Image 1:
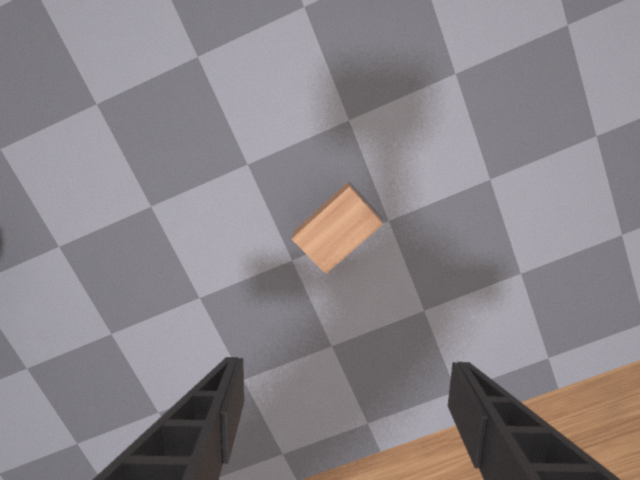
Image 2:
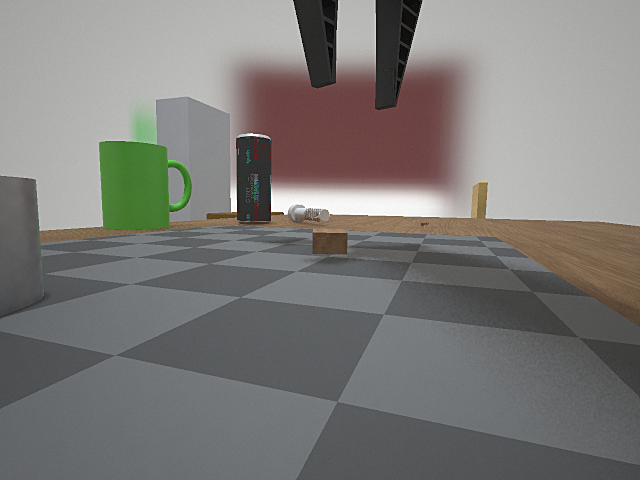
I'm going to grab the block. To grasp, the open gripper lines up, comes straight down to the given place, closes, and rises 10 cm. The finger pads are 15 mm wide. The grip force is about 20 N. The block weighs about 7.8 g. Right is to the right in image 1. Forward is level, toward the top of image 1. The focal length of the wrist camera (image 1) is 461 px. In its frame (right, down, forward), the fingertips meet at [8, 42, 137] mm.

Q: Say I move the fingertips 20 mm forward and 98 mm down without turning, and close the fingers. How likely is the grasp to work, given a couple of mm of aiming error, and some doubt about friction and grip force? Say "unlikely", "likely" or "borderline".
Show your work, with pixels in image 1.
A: Open fingertips: [273, 231] and [397, 234]
Their height above the table: 7 mm
Way in: clear.
The fingers overlap it by 8 mm from their tips.
Width at the pads: 42 mm
Once gripped, the pads press on it head-on.
Weight: about 7.8 g
Center of mass: [336, 227], 3 mm horizontally from the middle of where it's gripped
The pads can hold that.
Answer: likely

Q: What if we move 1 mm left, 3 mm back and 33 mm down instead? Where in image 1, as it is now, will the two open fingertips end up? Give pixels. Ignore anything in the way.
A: [255, 336] and [421, 340]

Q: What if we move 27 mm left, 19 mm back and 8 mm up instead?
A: [151, 453] and [360, 457]

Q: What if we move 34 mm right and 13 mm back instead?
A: [359, 416] and [559, 420]
